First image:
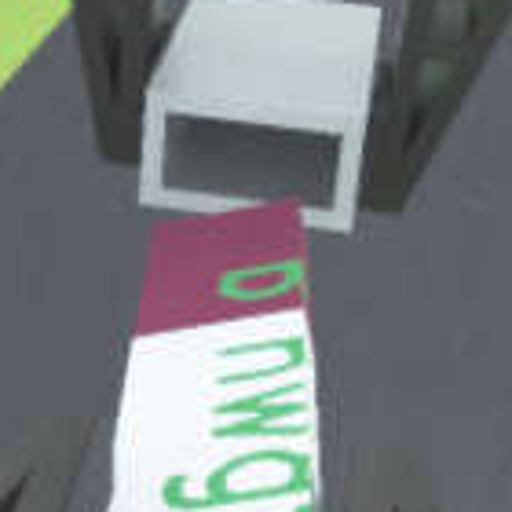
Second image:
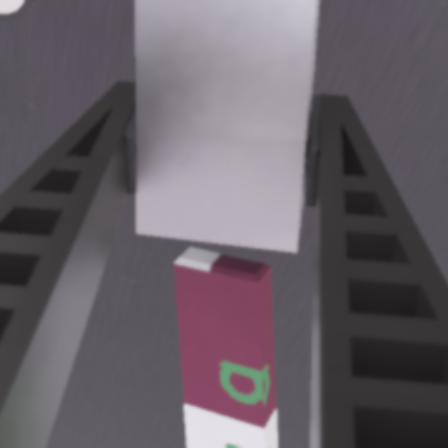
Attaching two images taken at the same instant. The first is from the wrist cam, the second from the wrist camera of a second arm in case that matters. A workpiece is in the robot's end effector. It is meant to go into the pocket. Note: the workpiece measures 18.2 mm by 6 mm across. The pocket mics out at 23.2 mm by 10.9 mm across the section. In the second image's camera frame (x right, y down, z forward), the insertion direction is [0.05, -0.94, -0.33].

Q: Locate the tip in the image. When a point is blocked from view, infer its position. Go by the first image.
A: [231, 230]

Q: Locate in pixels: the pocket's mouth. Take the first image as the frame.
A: [250, 161]

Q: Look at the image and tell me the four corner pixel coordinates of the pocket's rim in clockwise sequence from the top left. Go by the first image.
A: [165, 111], [343, 134], [333, 211], [159, 188]

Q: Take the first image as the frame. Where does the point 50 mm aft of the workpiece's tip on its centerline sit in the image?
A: [219, 420]

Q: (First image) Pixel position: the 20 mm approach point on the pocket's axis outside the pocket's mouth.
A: [231, 224]

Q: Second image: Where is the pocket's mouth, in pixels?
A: [223, 217]

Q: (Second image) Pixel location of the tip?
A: [221, 260]

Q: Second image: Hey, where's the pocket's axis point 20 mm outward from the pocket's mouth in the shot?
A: [220, 307]

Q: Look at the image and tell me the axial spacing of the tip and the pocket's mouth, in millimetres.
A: 12.5 mm

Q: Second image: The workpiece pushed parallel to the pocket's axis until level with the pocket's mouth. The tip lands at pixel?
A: [224, 204]

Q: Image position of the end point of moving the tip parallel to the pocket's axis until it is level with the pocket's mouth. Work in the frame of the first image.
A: [242, 191]

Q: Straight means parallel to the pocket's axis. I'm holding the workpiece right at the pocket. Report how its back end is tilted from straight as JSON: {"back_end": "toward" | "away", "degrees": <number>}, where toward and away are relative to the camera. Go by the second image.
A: {"back_end": "toward", "degrees": 4}

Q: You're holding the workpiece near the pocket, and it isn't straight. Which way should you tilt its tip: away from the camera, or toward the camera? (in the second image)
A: toward

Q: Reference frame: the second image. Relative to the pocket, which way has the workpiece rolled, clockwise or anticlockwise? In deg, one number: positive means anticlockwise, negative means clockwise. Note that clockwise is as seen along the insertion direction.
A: 17

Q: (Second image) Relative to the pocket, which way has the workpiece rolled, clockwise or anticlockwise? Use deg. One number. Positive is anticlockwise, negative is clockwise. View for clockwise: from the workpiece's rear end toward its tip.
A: 17

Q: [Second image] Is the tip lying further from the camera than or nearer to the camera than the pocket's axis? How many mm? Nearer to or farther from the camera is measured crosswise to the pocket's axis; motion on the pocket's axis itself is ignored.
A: further, 4.3 mm

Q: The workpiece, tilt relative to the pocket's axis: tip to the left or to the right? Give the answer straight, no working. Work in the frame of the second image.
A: left

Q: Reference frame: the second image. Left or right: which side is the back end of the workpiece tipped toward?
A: Right

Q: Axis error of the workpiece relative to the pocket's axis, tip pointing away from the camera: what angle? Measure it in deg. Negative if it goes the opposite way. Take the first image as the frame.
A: 4

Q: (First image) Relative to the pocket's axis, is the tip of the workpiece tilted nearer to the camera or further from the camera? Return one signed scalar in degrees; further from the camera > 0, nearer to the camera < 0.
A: 4

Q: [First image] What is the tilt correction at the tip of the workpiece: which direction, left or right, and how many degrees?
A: Right, 5°

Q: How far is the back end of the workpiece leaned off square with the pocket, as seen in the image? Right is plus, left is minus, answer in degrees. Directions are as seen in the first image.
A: 5°
